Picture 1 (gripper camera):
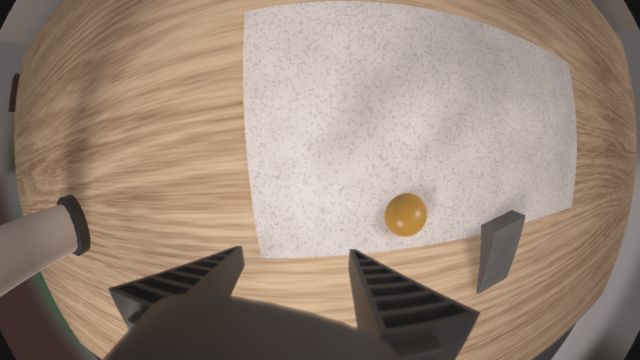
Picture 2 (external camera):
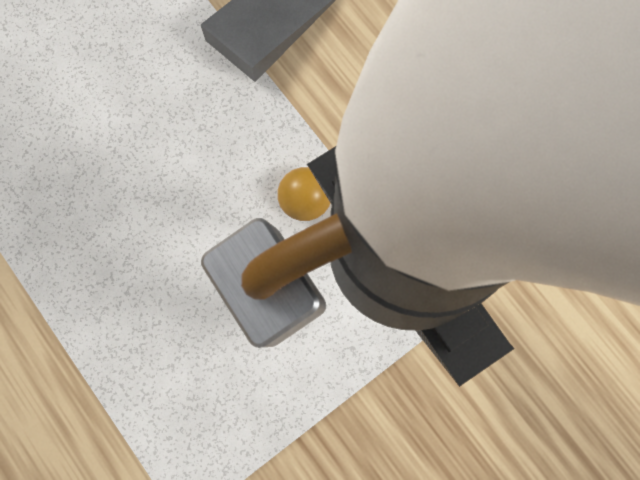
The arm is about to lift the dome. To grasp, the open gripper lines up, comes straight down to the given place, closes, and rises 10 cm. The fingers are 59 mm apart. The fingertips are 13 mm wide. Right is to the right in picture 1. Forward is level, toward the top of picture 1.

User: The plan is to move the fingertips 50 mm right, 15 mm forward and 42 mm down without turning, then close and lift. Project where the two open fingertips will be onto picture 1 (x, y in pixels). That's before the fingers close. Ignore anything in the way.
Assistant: (329, 211) and (408, 209)

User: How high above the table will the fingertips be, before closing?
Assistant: 12 mm

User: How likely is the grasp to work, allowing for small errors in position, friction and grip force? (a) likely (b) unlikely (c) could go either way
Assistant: b
